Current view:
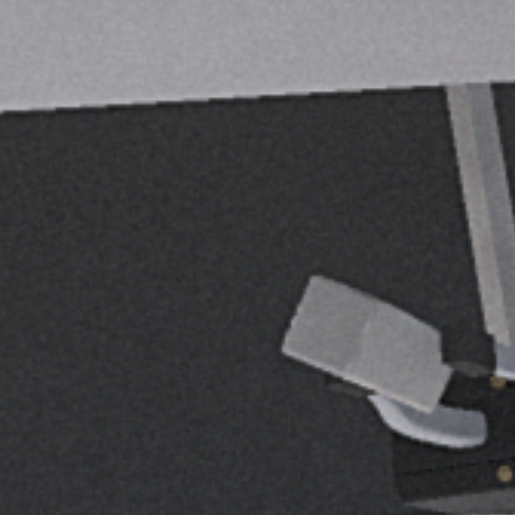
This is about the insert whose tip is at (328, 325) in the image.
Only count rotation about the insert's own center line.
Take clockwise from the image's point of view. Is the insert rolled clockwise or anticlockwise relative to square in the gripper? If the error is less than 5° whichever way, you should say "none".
clockwise

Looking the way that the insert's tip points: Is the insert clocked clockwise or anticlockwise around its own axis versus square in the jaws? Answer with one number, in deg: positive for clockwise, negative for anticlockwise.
-30
